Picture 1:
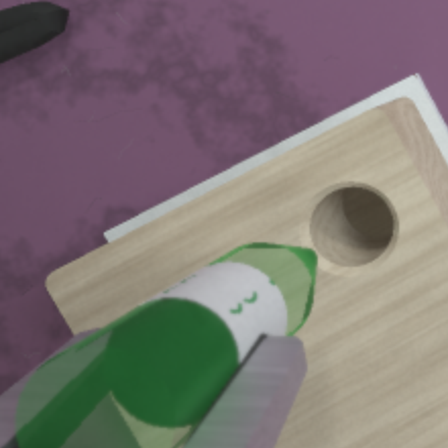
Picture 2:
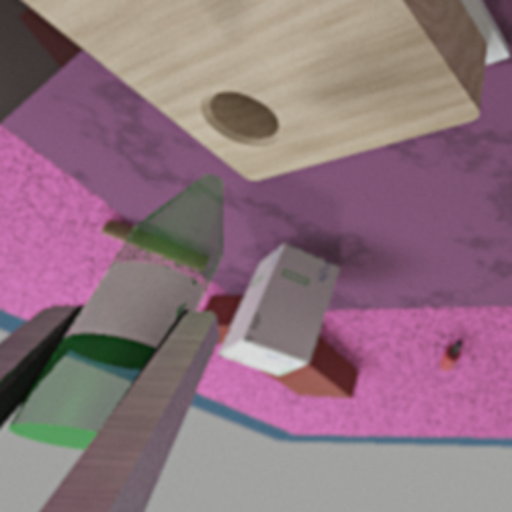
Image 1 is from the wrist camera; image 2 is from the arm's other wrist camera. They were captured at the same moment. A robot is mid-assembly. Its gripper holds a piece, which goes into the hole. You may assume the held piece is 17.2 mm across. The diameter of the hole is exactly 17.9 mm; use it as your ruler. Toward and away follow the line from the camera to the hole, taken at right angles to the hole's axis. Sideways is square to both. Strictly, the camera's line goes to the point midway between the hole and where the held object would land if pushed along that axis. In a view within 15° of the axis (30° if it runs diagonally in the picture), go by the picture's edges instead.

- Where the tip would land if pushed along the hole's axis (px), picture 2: (249, 121)
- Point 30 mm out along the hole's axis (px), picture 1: (288, 284)
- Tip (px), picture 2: (213, 180)
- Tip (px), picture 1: (306, 258)
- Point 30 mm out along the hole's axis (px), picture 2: (176, 224)
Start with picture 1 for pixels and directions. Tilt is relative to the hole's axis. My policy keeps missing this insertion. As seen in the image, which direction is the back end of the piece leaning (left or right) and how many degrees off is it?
Left, 4 degrees
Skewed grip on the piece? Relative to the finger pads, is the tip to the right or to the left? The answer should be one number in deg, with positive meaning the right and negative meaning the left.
-1
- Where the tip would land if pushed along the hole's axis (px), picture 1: (340, 228)
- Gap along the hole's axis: 18 mm
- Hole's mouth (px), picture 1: (349, 229)
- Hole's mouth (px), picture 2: (242, 120)
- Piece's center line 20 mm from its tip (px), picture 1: (244, 306)
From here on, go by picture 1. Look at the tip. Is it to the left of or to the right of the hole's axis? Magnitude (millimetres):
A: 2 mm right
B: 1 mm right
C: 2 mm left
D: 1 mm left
C
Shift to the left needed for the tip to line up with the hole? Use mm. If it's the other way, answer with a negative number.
-2
